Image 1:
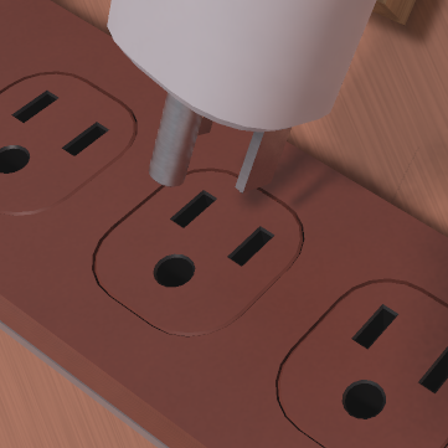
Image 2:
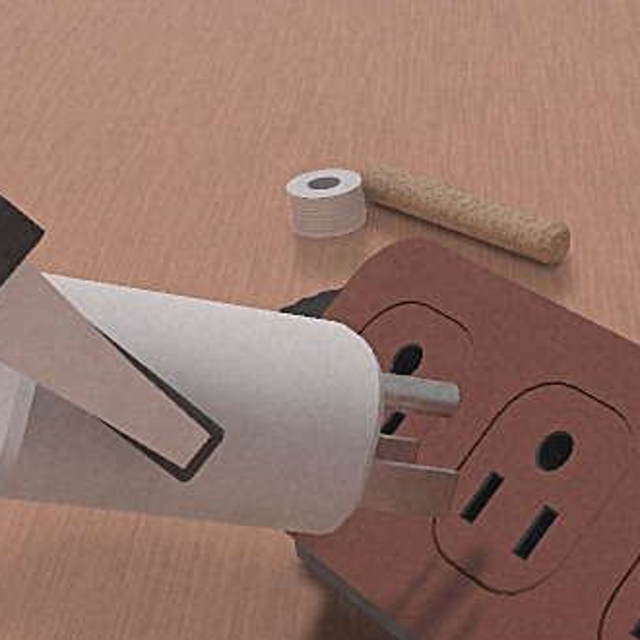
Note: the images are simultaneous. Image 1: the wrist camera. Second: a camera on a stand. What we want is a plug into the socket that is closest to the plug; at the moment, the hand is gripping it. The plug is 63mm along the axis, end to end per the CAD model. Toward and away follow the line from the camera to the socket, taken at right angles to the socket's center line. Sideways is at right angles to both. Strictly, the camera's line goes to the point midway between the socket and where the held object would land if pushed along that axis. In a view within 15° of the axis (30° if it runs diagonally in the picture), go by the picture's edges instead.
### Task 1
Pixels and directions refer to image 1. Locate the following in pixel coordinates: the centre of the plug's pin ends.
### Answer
[196, 168]
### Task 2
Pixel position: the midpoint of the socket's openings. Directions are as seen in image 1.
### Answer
[200, 246]
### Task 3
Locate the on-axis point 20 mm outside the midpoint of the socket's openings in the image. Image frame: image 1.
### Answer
[166, 159]
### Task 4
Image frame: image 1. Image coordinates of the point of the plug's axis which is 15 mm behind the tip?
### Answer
[223, 77]
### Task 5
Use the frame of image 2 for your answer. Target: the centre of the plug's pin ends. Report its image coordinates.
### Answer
[442, 442]
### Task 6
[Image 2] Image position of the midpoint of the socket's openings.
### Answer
[529, 484]
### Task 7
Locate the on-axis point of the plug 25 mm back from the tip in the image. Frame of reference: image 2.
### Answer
[275, 418]
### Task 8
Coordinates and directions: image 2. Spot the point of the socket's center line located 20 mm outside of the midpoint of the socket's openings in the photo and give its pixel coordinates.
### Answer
[447, 414]
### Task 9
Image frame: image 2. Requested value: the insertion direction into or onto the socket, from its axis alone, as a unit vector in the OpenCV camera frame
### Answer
[0.58, 0.57, 0.58]
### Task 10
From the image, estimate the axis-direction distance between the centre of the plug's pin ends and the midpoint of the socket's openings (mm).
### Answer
16.4
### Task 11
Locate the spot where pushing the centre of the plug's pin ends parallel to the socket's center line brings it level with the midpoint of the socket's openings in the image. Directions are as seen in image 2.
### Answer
[510, 498]
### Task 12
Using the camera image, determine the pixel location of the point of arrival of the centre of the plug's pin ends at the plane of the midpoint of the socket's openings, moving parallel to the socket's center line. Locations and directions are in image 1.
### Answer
[220, 239]
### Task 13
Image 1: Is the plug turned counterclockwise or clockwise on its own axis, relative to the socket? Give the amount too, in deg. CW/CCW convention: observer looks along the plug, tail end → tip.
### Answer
1° clockwise
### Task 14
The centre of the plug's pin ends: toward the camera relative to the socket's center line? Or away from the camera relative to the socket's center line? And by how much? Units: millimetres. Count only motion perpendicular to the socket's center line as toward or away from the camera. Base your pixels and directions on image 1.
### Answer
0.4 mm away
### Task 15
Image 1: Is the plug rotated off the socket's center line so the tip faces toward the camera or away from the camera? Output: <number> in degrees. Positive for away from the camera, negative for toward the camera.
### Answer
-6
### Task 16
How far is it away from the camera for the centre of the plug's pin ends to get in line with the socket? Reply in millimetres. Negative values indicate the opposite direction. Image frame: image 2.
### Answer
-1.2
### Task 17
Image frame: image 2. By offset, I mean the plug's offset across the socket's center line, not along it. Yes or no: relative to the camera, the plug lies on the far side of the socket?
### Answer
Yes
